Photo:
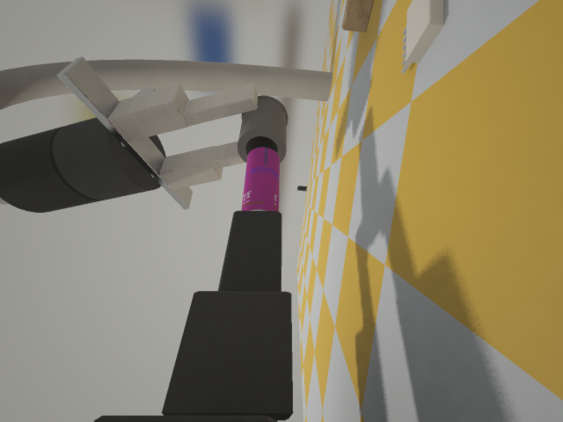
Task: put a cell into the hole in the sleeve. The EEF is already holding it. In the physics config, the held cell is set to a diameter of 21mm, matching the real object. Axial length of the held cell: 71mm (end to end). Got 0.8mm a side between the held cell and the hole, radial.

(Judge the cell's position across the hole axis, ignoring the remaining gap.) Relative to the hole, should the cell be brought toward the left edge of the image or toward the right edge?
It should be brought toward the left edge.
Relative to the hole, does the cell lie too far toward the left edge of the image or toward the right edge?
It lies too far toward the right edge.
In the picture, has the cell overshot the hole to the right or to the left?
It has overshot to the right.
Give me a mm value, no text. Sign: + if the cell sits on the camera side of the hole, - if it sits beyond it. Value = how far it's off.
3.2
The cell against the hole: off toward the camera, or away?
toward the camera
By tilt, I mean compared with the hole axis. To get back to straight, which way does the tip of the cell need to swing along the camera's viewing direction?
Away from the camera
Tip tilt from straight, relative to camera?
6° toward the camera.
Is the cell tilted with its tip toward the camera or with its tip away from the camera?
It's tilted 6° with its tip toward the camera.
